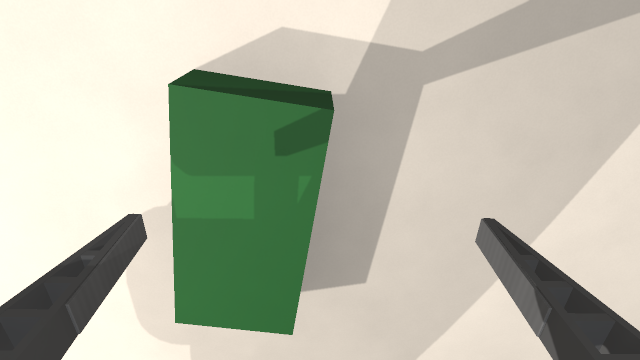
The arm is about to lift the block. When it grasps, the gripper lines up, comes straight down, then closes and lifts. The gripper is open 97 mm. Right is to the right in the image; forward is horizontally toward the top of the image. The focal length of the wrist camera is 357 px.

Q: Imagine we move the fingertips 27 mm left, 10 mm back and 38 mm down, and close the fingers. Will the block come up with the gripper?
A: Yes

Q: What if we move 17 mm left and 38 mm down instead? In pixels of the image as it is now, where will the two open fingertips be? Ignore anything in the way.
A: [141, 169] and [393, 172]

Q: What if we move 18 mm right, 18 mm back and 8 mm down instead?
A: [220, 255] and [509, 258]

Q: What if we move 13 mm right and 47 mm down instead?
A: [225, 159] and [462, 163]

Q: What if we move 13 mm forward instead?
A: [134, 186] and [487, 191]
